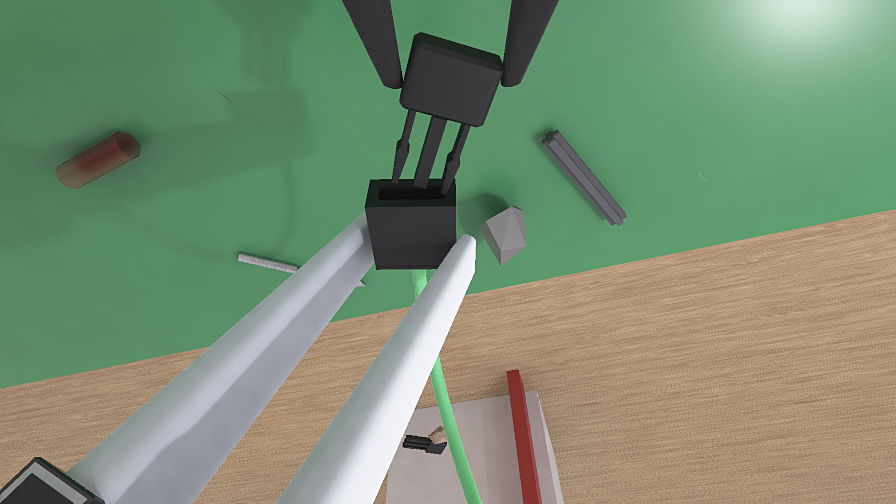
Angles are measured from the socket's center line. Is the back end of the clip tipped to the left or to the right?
right

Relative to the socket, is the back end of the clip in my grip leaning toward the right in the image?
Yes

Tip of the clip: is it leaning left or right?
Left.

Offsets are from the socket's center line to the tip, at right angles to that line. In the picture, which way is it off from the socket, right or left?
right

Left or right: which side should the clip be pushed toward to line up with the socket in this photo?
left
